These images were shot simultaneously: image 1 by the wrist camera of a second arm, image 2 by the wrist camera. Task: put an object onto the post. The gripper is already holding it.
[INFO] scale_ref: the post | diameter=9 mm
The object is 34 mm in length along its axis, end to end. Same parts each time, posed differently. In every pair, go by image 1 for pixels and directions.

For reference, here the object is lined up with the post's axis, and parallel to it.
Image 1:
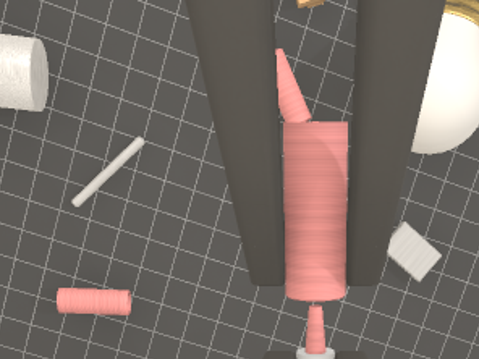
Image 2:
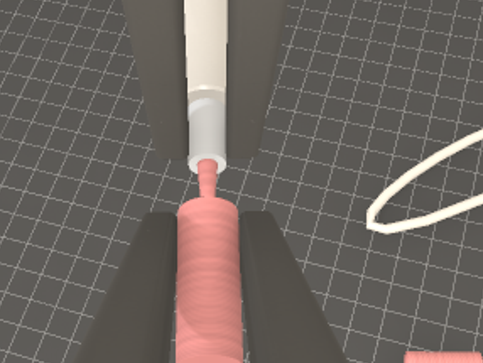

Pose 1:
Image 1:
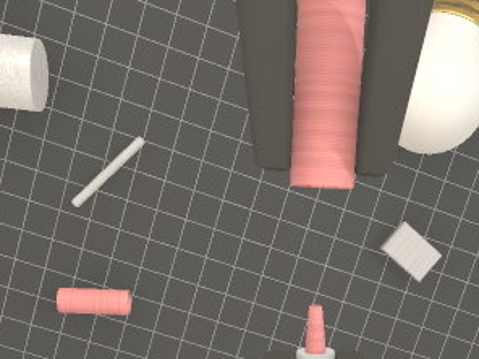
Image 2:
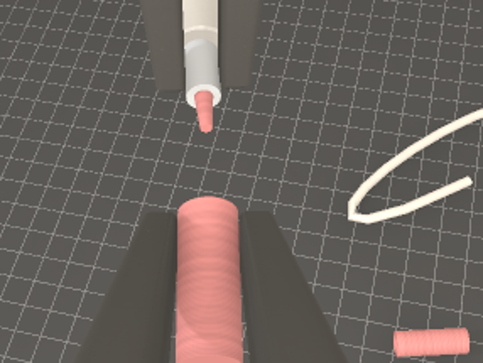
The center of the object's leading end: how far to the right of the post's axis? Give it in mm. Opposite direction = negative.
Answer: 1.2

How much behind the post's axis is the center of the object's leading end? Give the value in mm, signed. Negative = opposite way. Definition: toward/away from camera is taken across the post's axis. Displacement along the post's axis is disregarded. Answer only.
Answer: -0.8
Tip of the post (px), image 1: x=315, y=306
